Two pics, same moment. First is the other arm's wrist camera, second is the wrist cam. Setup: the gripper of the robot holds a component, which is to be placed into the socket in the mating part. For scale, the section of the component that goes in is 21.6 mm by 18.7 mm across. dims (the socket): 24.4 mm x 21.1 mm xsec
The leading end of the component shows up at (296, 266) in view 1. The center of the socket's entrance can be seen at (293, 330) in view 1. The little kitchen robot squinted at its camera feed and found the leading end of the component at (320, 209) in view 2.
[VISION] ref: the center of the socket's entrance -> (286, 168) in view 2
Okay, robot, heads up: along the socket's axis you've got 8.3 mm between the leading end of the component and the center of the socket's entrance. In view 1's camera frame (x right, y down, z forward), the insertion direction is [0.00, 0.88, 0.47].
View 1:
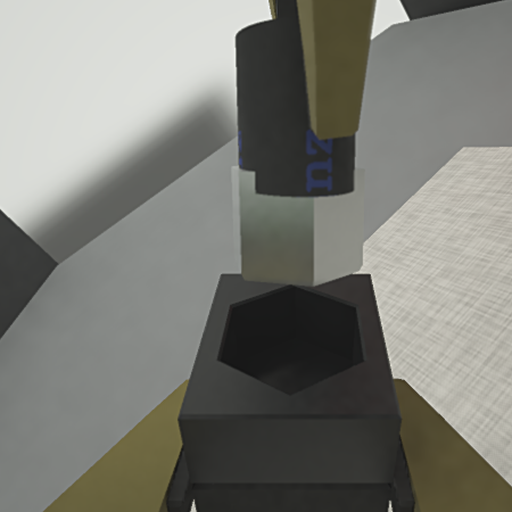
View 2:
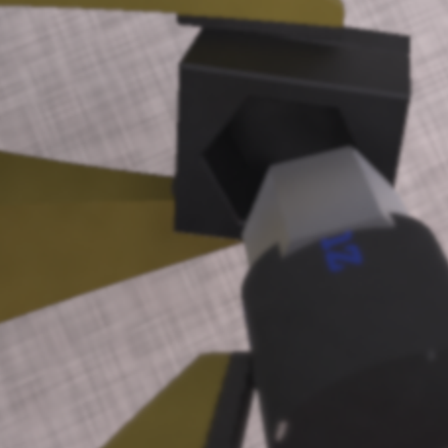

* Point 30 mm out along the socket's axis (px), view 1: (289, 149)
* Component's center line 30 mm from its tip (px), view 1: (294, 72)
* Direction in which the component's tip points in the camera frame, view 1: [0.00, 0.98, 0.19]
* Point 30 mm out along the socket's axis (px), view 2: (248, 315)
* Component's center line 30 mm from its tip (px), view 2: (380, 382)
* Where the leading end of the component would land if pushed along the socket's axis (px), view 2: (326, 176)
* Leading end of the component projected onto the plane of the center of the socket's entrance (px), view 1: (296, 306)
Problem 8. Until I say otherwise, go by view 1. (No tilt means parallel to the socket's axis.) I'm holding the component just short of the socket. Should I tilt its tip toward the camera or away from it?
Away from the camera.
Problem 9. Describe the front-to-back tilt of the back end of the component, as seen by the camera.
Leaning away from the camera
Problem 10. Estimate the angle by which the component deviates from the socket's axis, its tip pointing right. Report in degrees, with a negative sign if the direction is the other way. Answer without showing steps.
-1
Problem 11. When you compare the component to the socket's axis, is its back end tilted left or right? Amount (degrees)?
Right, 1°
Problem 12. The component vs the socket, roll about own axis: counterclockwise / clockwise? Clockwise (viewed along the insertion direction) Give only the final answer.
Counterclockwise
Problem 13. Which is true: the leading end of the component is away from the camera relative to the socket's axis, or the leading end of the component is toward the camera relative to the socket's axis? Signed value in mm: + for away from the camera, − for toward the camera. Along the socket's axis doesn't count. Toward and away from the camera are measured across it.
6
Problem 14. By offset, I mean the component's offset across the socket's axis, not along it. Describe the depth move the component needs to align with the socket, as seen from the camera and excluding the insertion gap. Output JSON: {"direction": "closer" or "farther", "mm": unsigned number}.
{"direction": "closer", "mm": 6}
